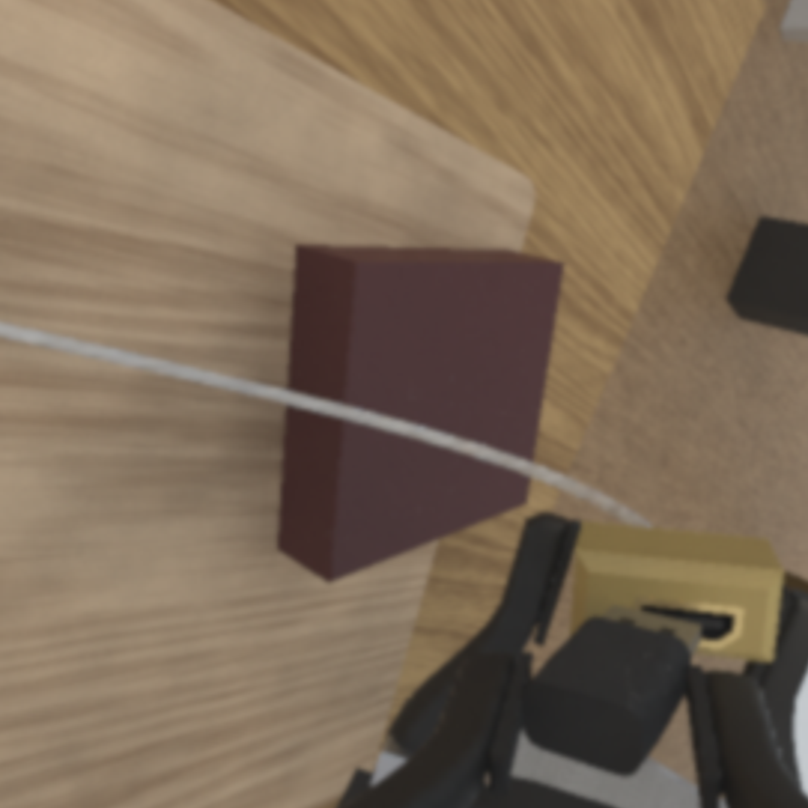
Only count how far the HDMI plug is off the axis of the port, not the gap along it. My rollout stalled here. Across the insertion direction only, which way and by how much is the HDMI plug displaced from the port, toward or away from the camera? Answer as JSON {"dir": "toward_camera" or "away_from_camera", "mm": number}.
{"dir": "toward_camera", "mm": 0.9}
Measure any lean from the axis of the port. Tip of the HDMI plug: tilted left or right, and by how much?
Right by 20°
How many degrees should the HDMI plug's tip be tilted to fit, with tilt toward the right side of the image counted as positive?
-20°
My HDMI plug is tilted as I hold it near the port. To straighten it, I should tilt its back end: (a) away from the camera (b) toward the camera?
a
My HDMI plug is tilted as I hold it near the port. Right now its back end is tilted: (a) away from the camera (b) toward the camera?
b
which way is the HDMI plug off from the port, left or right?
left
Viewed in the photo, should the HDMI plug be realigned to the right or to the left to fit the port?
Right
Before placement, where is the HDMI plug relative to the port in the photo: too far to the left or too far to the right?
It's too far to the left.
